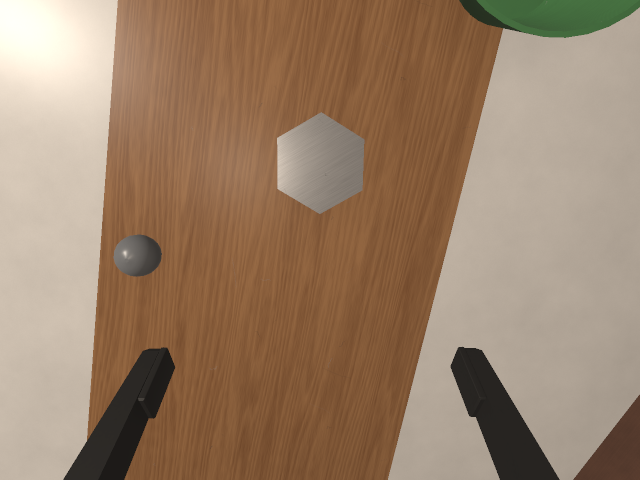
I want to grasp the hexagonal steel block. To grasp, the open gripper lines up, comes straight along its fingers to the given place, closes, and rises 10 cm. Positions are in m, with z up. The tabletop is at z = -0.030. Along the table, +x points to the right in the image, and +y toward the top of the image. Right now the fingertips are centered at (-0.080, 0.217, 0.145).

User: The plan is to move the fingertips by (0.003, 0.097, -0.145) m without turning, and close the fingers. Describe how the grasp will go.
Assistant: The fingers miss it, and close on air.

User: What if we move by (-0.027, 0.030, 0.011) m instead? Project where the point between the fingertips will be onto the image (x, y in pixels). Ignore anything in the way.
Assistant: (216, 278)

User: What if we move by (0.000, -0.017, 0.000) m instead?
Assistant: (314, 402)
